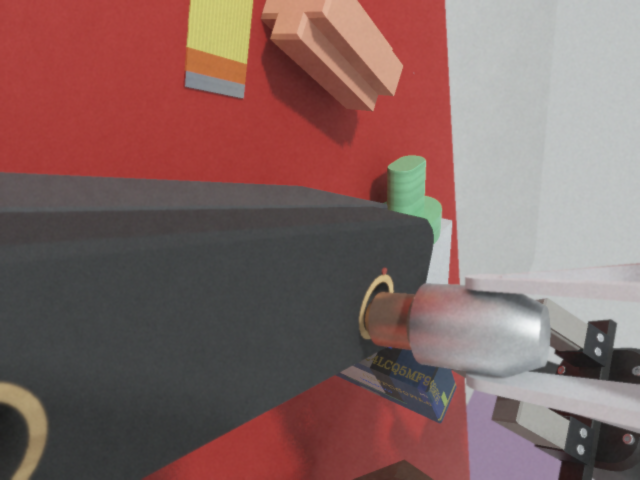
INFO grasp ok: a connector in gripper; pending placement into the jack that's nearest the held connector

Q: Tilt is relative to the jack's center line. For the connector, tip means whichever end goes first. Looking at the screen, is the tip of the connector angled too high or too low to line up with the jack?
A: Too low
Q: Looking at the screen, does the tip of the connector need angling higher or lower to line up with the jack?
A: Higher
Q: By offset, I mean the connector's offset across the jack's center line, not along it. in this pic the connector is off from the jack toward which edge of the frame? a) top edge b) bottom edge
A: b
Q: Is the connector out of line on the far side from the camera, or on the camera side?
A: On the camera side, 3 mm.
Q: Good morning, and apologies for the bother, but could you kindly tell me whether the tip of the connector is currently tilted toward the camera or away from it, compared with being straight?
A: Away
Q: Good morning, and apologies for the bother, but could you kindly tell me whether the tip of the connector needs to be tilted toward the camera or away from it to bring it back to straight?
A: Toward
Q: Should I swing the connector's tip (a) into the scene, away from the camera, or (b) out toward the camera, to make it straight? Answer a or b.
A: b
